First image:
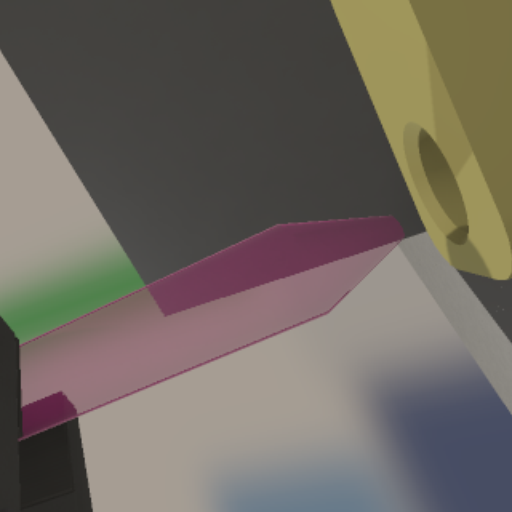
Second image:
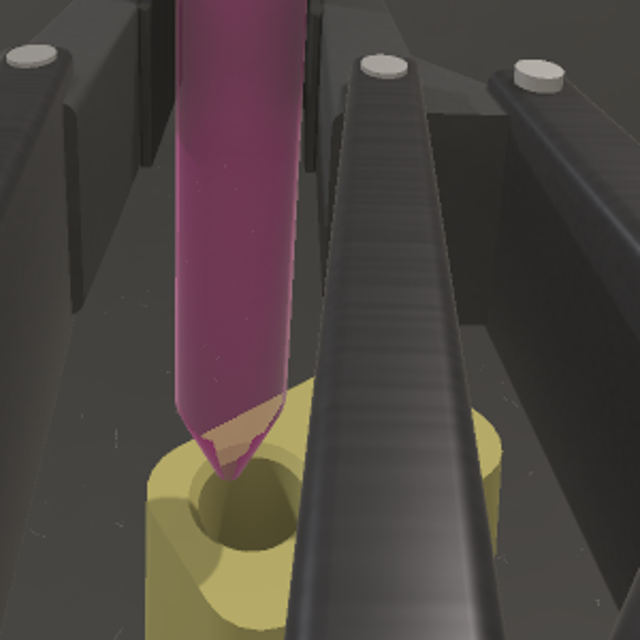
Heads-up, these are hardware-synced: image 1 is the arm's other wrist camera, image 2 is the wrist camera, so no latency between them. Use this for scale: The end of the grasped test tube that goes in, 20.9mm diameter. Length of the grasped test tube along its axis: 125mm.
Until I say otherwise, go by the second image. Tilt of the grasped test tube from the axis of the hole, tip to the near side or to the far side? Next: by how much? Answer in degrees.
Far side, 10°

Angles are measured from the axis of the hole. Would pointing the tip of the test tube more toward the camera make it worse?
No

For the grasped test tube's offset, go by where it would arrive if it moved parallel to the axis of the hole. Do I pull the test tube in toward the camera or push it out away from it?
Push it out away from the camera, 3.0 mm.

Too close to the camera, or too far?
Too close.

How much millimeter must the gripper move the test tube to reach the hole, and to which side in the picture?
4.8 mm to the right

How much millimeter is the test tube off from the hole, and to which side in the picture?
4.8 mm to the left
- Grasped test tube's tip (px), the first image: (396, 227)
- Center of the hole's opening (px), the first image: (433, 183)
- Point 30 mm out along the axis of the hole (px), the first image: (270, 241)
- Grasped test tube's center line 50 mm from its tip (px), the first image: (161, 330)
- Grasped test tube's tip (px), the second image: (229, 467)
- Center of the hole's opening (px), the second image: (252, 492)
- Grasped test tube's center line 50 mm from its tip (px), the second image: (235, 250)
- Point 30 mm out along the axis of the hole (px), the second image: (257, 352)
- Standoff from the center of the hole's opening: 8.2 mm
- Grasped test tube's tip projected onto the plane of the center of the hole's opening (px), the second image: (228, 506)
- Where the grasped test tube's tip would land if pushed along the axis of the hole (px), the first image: (444, 211)

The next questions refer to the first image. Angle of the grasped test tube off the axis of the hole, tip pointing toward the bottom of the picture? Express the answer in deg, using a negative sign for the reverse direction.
-6
